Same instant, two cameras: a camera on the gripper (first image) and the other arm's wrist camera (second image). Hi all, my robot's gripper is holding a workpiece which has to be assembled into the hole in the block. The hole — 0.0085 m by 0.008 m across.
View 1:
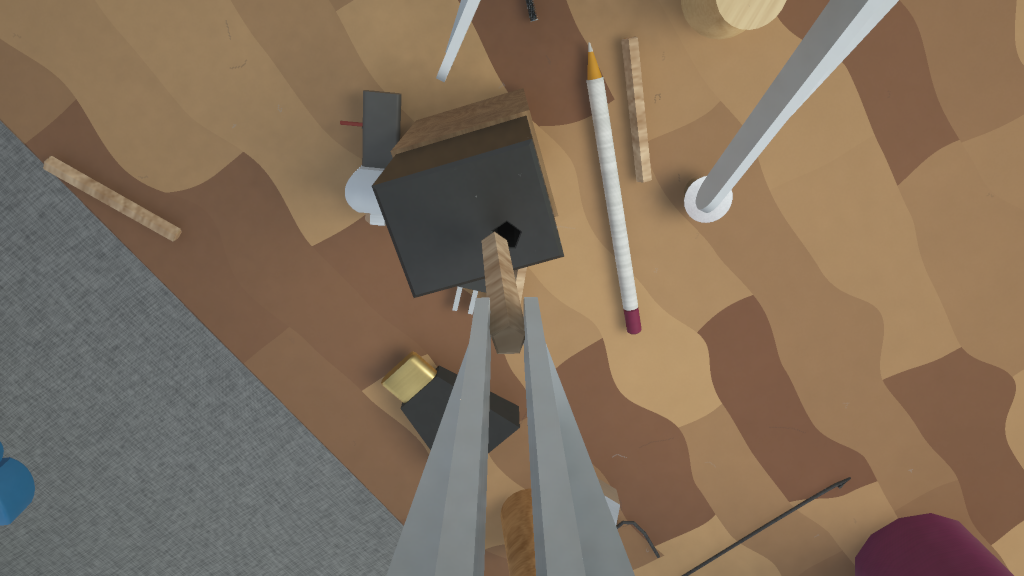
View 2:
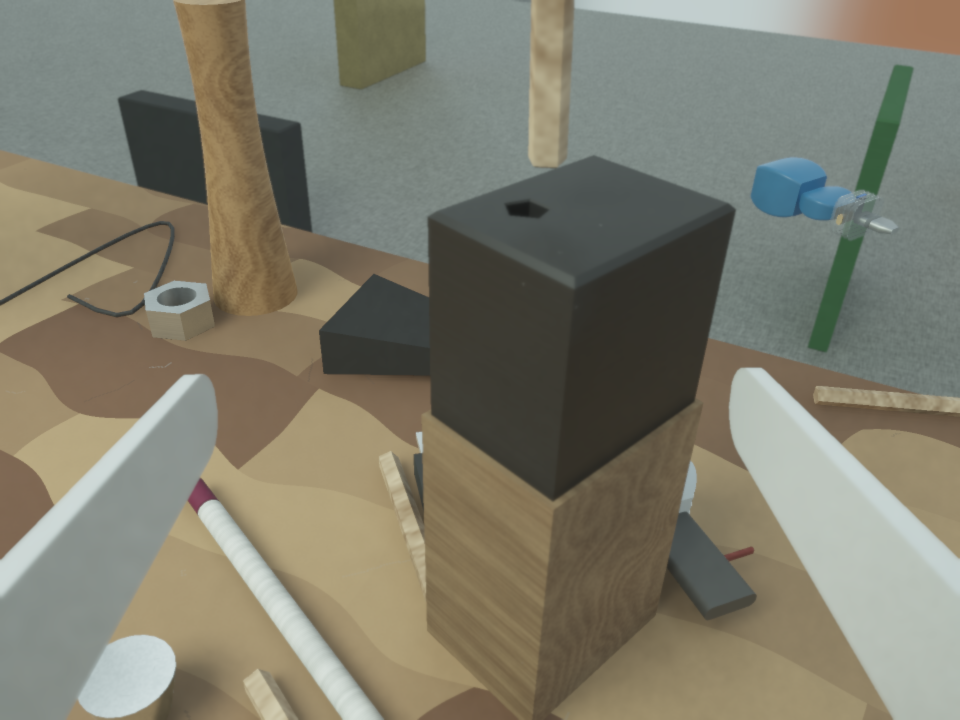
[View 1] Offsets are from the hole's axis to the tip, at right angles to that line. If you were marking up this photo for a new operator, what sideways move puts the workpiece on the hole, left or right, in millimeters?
Right, 3.5 mm
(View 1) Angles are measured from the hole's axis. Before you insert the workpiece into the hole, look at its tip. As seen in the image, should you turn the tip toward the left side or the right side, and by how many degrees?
The right side, 3 degrees
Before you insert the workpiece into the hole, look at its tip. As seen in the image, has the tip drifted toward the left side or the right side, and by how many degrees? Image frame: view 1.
The left side, 3 degrees
